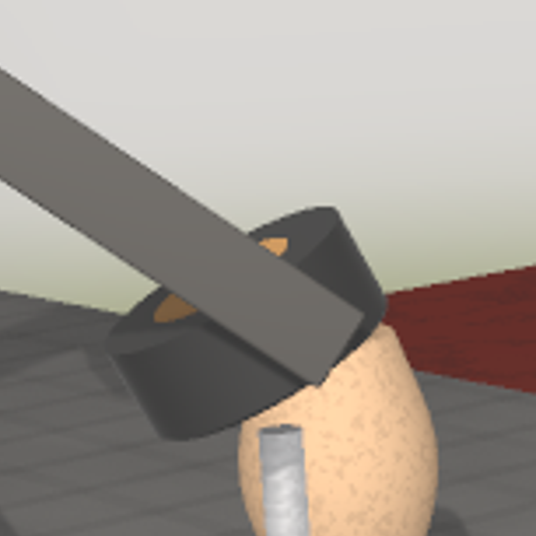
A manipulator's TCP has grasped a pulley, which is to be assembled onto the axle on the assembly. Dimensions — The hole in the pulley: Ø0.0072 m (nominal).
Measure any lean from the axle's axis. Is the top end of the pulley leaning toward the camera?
Yes

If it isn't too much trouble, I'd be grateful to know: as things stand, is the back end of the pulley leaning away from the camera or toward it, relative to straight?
Toward

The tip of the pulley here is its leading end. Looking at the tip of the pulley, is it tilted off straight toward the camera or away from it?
Away

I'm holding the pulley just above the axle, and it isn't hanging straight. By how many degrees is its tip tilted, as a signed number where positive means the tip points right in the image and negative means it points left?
26°

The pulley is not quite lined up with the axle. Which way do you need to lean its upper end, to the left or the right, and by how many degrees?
To the right, 26°

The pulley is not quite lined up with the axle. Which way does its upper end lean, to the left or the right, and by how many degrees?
To the left, 26°
